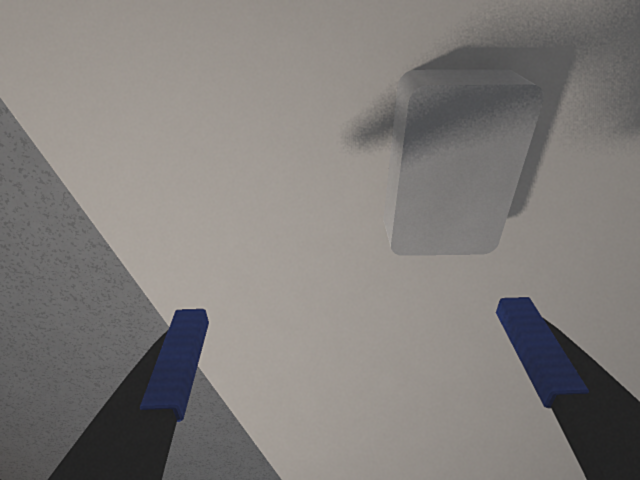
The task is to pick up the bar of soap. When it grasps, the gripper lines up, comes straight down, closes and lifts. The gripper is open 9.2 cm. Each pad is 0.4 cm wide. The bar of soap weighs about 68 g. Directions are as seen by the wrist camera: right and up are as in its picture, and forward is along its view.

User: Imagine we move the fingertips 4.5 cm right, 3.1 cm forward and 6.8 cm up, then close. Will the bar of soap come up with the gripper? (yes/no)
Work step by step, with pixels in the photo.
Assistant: Open fingertips: (343, 128) and (577, 120)
Their height above the table: 1.7 cm
Way in: clear.
The fingers overlap it by 0.6 cm from their tips.
Width at the pads: 4.9 cm
Once gripped, the pads press on it head-on.
Weight: about 68 g
Center of mass: (451, 169), 2.2 cm horizontally from the middle of where it's gripped
The pads can hold that.
Answer: yes
